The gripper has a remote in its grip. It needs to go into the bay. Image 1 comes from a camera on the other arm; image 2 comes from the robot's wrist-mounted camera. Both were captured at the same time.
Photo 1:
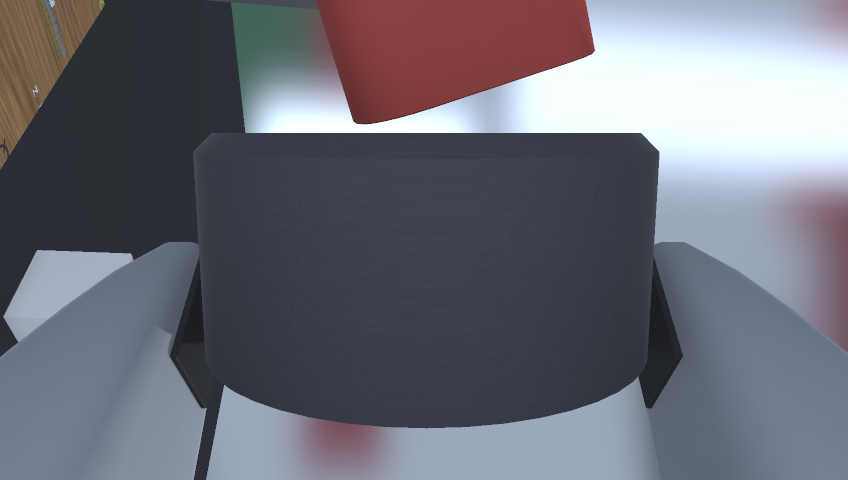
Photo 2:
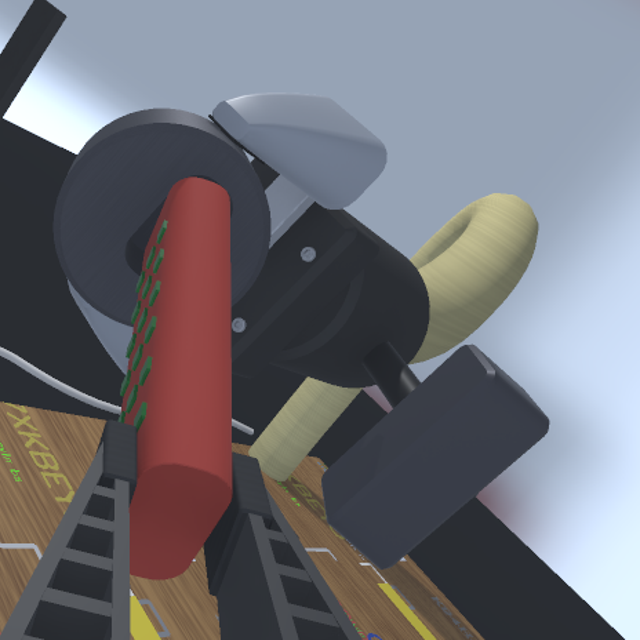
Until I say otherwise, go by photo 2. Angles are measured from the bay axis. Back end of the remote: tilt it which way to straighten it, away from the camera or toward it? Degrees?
Toward the camera, 17°
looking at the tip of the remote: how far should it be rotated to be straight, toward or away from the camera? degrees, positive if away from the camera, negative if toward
+17°
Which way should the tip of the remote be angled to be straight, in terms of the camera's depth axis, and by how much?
Away from the camera, 17°
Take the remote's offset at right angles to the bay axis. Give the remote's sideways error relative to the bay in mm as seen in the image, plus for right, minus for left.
+2 mm
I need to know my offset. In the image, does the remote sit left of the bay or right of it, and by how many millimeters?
Right of it, 2 mm
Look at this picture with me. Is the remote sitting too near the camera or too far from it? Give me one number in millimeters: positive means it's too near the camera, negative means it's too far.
+2 mm
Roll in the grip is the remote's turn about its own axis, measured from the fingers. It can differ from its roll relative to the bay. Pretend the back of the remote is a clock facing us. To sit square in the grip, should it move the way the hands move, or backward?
It should move backward, 3°.
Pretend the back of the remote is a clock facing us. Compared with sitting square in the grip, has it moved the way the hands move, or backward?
It has moved the way the hands move, 3°.
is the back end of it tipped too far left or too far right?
left
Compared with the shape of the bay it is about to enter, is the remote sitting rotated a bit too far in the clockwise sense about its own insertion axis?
No
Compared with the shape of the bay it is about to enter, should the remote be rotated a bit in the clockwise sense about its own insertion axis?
Yes
